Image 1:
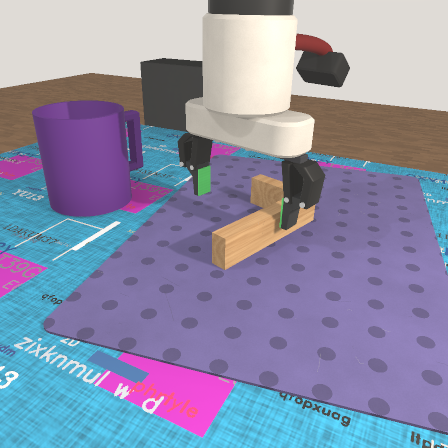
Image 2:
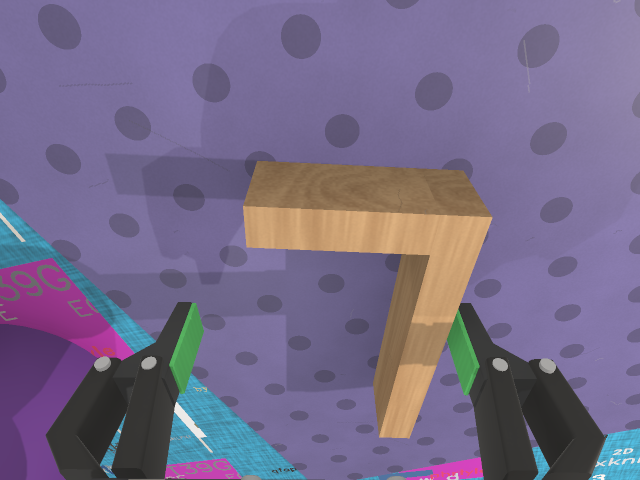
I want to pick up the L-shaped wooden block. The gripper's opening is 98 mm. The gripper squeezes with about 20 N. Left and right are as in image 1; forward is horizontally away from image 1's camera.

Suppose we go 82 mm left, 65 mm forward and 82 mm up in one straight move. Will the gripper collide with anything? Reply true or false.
true
